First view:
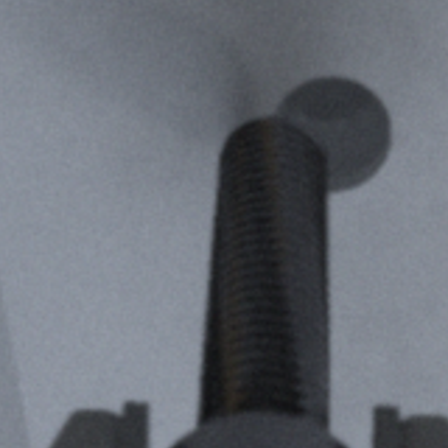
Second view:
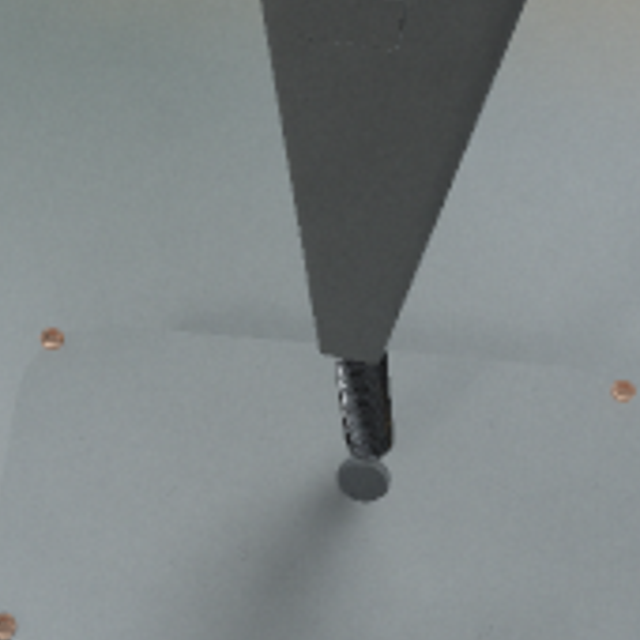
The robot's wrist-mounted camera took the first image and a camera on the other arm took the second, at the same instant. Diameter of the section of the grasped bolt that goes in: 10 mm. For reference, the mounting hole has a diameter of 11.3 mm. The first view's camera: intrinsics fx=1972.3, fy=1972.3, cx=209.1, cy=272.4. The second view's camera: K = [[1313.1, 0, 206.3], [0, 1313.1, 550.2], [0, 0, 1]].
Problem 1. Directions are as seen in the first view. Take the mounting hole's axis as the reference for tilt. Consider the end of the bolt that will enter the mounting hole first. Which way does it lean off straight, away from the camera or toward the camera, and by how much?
Toward the camera, 12°

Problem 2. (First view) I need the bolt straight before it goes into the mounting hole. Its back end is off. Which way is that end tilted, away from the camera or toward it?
Away from the camera.

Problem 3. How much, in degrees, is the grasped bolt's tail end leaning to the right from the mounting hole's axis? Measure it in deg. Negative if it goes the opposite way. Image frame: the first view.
-1

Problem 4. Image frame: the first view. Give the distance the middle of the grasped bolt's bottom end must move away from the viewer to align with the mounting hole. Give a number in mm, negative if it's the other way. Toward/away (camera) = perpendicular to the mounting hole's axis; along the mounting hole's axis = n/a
-0.2

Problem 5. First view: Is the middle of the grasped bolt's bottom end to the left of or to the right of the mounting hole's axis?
left

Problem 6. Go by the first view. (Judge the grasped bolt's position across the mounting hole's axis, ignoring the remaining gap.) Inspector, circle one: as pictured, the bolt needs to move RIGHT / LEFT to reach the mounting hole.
Right
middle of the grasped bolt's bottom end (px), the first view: [273, 160]
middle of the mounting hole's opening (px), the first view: [331, 135]
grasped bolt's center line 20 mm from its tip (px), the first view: [268, 288]
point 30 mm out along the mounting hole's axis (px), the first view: [339, 257]
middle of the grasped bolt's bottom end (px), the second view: [369, 441]
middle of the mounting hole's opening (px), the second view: [363, 478]
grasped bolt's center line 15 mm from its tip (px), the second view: [365, 399]
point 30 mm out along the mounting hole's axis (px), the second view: [385, 399]
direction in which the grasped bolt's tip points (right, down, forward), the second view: [0.17, 0.49, 0.86]
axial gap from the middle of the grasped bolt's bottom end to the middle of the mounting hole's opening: 5.9 mm
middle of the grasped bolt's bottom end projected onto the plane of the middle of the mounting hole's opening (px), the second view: [365, 456]
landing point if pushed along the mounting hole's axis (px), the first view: [273, 139]

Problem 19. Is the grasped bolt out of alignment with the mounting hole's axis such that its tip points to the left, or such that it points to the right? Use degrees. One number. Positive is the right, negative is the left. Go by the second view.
12

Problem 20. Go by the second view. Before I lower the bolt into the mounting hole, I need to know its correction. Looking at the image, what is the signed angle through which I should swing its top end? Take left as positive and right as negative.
-12°
